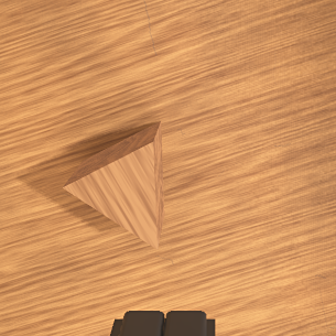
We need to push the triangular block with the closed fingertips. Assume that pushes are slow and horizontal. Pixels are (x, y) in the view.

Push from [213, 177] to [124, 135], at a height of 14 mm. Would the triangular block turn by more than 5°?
Yes.

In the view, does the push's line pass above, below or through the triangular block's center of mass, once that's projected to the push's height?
Above it

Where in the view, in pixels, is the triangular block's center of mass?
[130, 179]

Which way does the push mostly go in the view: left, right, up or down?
left
